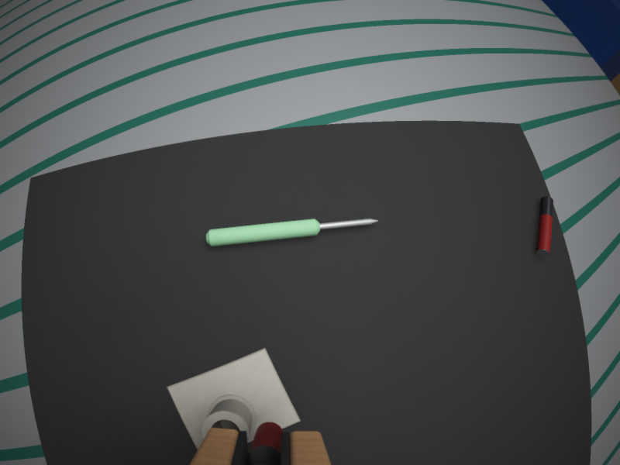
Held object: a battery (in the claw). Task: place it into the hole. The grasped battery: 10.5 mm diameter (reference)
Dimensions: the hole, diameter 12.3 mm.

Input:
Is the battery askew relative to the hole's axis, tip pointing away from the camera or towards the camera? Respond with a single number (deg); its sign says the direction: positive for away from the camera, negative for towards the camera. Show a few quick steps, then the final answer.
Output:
Tip at (269, 433)
30 mm back along its center line: (264, 462)
If it were straight, that would be at (270, 463)
The difference has a component of 0.0 px away from the camera
At about 2.83 px/mm, that's 0.0 / 2.83 = 0.0 mm
Its tail end leans asin(0.0 / 30) = 0° that way
Answer: 0
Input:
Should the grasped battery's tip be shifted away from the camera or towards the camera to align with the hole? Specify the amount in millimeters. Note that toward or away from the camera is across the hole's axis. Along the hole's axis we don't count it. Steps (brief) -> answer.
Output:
Tip at (269, 433), hole at (225, 433)
Gap along the axis ≈ 6.1 mm
Pushed straight in, it lands at (269, 429)
Its miss has a component of 13.3 px towards the camera
Scale that way ≈ 2.2 px/mm
Offset = 13.3 / 2.2 = 6.0 mm
Answer: Away, 6.0 mm
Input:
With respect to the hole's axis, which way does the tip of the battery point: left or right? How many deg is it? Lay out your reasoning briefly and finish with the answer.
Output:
Tip at (269, 433)
30 mm back along its center line: (264, 462)
If it were straight, that would be at (270, 463)
The difference has a component of 6.3 px left
At about 3.36 px/mm, that's 6.3 / 3.36 = 1.9 mm
Its tail end leans asin(1.9 / 30) = 4° that way, so its tip points right
Answer: Right, 4°
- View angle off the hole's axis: 20°
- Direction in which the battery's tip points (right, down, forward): [-0.03, 0.30, 0.95]
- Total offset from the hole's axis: 18.2 mm
